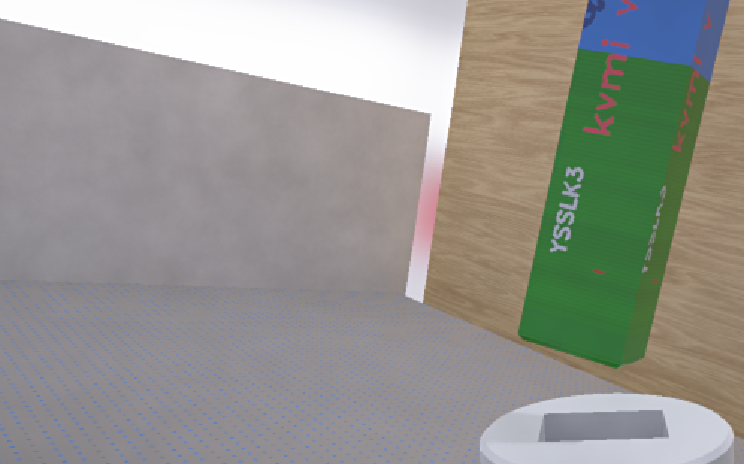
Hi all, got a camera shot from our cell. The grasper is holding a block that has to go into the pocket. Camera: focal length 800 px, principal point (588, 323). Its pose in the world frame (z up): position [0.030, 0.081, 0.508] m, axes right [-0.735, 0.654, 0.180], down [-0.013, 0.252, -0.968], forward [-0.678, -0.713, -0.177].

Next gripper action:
Tilt the block's back end 15° to the left, pivoting on its tip. Roll it 22° anticlockwise, as seen from its back end. Shift the block 2.8 mm to the right. Then push it straight in.
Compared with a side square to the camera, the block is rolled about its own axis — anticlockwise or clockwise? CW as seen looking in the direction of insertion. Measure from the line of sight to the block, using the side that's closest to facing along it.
clockwise
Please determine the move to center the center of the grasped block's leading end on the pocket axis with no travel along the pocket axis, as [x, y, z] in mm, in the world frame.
[-1.9, 1.9, 0.6]
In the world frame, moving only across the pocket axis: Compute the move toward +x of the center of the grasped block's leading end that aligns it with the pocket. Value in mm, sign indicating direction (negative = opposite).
-1.9
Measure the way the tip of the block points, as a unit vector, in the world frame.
[0.04, -0.01, -1.00]
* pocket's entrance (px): (603, 425)
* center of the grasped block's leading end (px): (581, 350)
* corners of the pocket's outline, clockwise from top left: (543, 413), (662, 409), (669, 437), (537, 441)
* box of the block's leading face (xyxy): [523, 334, 637, 368]
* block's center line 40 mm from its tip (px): (645, 64)
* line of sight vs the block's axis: 79°
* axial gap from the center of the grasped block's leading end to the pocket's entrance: 11.1 mm
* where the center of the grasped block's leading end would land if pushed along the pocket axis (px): (584, 425)
